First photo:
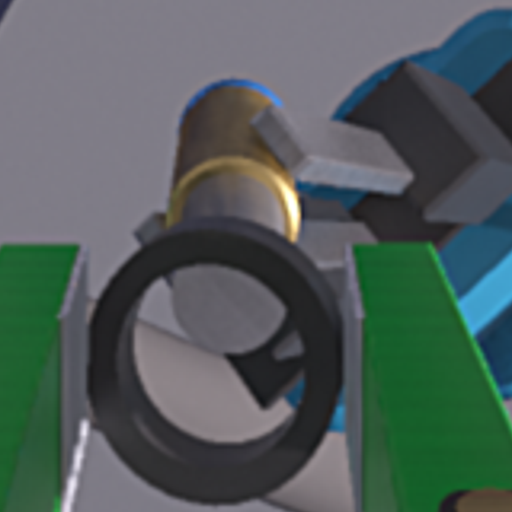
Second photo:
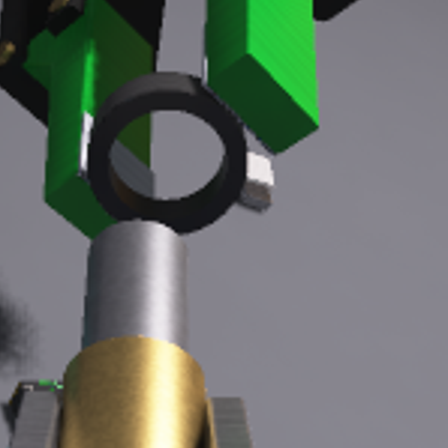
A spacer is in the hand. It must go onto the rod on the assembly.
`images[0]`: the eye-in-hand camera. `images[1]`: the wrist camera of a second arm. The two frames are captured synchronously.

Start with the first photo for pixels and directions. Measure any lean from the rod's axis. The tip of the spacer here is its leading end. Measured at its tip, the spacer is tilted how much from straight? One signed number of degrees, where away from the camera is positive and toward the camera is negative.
+9°
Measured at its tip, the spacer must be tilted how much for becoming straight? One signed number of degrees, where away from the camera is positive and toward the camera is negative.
-9°
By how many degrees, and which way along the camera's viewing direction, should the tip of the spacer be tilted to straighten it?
9° toward the camera
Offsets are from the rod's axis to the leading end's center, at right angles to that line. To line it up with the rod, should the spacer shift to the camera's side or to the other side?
the other side
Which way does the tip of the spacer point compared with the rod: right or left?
Right
